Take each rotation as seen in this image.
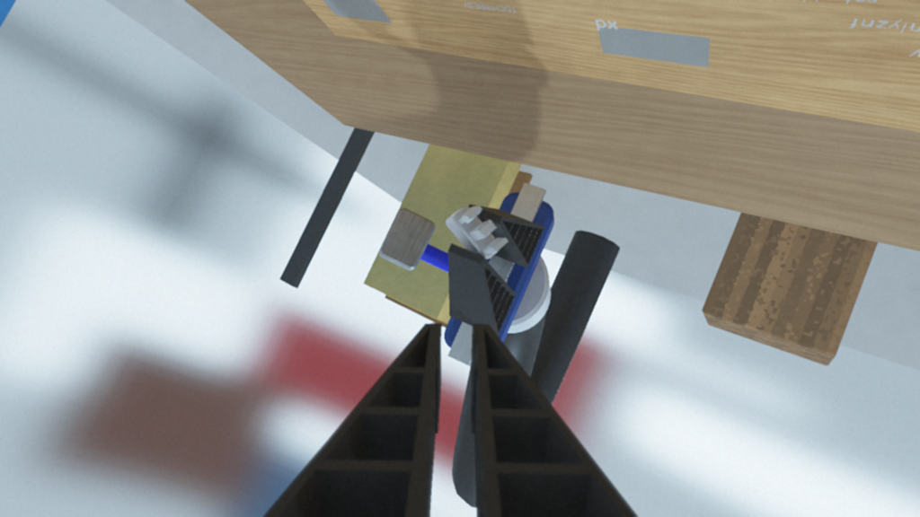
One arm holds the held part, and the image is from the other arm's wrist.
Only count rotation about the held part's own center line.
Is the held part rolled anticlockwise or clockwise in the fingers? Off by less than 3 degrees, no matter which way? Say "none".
Clockwise
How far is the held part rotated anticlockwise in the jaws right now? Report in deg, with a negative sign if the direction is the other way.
-25
